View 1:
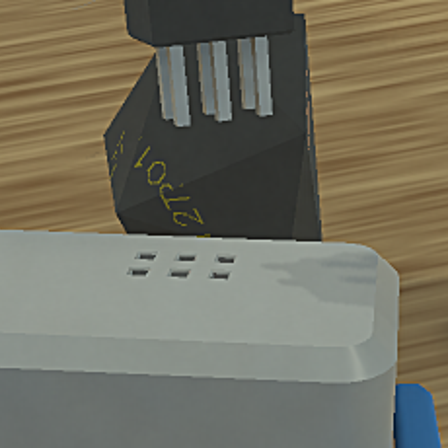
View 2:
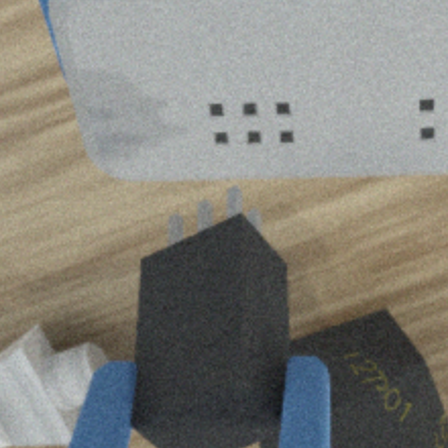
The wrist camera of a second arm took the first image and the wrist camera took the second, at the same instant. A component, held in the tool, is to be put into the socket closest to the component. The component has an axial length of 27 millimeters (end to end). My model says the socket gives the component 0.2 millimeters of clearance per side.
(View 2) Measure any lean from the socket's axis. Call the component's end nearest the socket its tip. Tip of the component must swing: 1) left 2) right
2
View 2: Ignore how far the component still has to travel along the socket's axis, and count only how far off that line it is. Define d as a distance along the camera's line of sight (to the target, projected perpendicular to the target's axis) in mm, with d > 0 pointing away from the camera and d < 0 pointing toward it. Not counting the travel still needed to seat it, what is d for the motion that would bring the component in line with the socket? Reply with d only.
-3.2
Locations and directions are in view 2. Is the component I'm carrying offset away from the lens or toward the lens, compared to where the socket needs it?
It's offset away from the lens.
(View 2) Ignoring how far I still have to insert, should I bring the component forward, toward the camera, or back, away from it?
I should bring it forward.
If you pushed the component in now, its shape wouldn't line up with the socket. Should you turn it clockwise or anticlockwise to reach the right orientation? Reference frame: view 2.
Turn it clockwise.
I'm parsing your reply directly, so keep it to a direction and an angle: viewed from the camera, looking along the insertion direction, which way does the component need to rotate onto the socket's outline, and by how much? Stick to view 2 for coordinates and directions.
clockwise 26°
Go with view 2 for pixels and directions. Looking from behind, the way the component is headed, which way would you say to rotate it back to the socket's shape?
Clockwise.
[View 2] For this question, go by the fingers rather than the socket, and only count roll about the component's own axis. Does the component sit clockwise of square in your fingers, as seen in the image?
No
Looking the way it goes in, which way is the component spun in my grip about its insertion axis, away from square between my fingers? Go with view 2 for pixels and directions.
Counterclockwise
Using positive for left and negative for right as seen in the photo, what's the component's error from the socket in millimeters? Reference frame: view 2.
+2.3 mm
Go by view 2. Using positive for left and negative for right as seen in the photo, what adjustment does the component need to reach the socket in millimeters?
-2.3 mm
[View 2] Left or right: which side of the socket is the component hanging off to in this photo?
left
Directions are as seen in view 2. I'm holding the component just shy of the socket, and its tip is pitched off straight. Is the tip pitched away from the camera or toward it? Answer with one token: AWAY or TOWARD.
TOWARD
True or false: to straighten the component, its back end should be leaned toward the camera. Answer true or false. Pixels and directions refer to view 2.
true
